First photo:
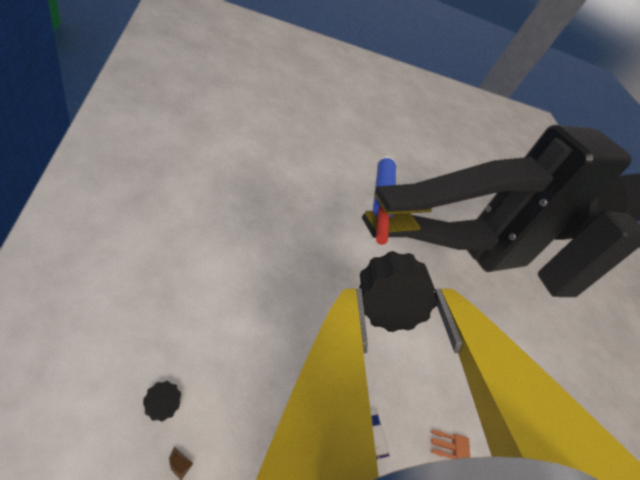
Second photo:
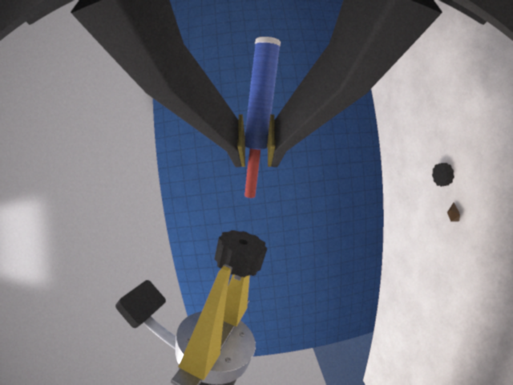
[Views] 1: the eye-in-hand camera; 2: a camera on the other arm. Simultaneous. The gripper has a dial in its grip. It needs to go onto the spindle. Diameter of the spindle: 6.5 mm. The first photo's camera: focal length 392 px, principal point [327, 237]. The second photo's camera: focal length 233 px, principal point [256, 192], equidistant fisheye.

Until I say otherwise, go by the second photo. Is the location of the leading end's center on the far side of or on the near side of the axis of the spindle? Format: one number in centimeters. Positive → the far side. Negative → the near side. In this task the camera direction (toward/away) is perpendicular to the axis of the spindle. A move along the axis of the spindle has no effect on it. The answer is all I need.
-0.66

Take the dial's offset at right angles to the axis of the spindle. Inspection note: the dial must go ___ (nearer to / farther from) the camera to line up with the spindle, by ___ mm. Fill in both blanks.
Farther from, 6.6 mm

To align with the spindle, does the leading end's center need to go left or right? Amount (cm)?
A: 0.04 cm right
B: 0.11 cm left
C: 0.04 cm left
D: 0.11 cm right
D

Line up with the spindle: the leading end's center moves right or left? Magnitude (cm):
0.11 cm right

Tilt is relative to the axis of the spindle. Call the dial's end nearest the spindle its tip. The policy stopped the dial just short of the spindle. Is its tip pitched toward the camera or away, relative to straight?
Its tip is pitched away from the camera.

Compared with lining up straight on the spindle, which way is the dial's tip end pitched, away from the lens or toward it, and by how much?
Away from the lens, 7°
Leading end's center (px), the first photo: [393, 280]
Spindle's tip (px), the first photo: [381, 239]
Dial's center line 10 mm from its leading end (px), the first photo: [396, 294]
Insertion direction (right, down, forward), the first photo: [0.15, -0.57, 0.81]
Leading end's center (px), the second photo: [243, 241]
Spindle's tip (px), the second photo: [249, 195]
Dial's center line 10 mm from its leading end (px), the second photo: [240, 254]
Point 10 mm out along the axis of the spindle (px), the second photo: [248, 210]
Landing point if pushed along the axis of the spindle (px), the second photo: [247, 199]
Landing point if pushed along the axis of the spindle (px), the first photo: [394, 242]

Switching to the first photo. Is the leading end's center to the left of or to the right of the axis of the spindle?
Right

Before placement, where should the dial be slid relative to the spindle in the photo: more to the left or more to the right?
It should be slid more to the left.
